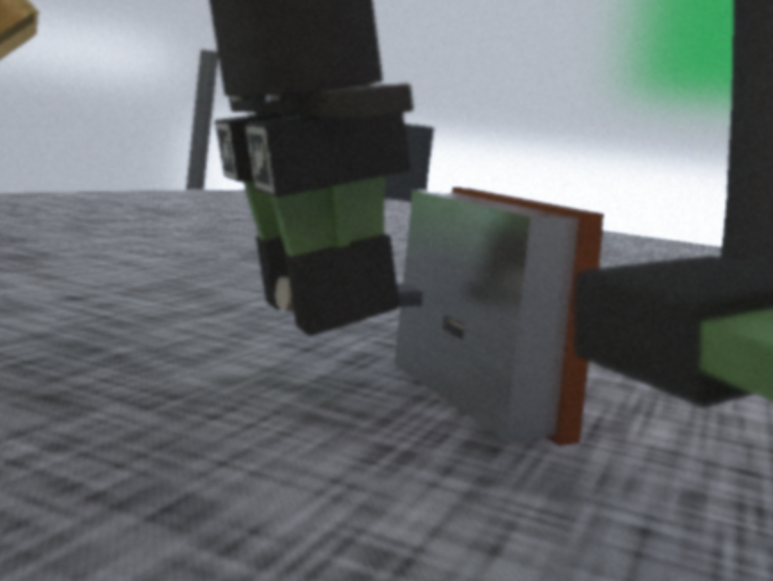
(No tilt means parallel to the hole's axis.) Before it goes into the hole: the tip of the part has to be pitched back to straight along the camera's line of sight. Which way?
Away from the lens

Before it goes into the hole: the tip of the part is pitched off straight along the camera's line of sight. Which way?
Toward the lens

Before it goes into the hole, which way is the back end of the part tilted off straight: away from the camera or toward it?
The back end is tilted 4° away from the camera.

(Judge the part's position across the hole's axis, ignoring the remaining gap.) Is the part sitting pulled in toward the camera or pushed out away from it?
Pushed out away from the camera, 4 mm.

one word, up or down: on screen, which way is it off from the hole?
up
